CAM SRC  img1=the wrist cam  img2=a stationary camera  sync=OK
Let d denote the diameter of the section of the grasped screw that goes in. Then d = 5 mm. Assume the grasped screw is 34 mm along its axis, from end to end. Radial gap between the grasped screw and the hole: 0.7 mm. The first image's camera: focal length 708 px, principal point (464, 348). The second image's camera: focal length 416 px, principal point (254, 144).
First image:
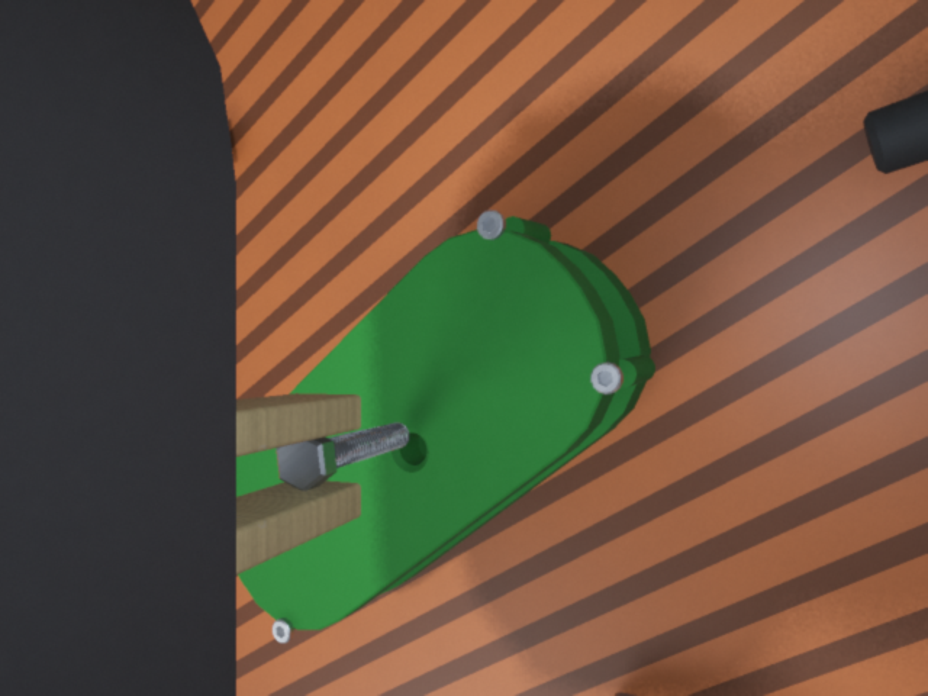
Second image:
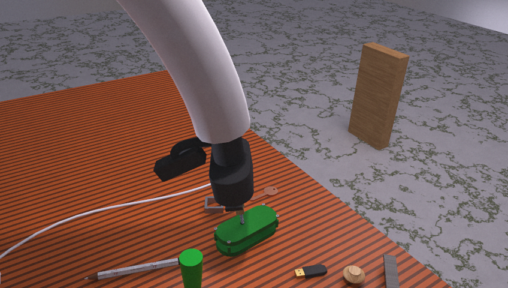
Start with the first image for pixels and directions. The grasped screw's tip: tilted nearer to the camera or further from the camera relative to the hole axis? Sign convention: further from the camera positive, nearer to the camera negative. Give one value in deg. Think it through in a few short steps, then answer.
Tip at (398, 435)
30 mm back along its center line: (312, 458)
If it were straight, that would be at (286, 465)
The difference has a component of 25.7 px nearer to the camera
At about 4.98 px/mm, that's 25.7 / 4.98 = 5.2 mm
Its rear end leans asin(5.2 / 30) = 10° that way, so its tip points further from the camera
Final answer: +10

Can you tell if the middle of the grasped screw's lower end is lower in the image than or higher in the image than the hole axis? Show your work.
Tip at (398, 435), hole at (409, 449)
Gap along the axis ≈ 2.8 mm
Pushed straight in, it lands at (406, 432)
Its miss has a component of 17.3 px toward the top of the picture
Scale that way ≈ 5.23 px/mm
Offset = 17.3 / 5.23 = 3.3 mm
Final answer: Higher
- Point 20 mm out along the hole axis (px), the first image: (343, 470)
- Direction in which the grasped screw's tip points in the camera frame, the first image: [0.34, 0.00, 0.94]
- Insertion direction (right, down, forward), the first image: [0.49, -0.05, 0.87]
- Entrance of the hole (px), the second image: (242, 222)
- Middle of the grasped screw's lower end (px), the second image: (242, 222)
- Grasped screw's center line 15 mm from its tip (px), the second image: (241, 215)
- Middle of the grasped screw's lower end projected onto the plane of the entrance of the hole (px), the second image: (242, 224)

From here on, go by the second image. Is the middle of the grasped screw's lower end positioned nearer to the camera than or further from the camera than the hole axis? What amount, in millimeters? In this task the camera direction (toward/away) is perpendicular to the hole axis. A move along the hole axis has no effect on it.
Nearer, 3.3 mm

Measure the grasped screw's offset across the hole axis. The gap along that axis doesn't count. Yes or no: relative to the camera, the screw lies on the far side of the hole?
No
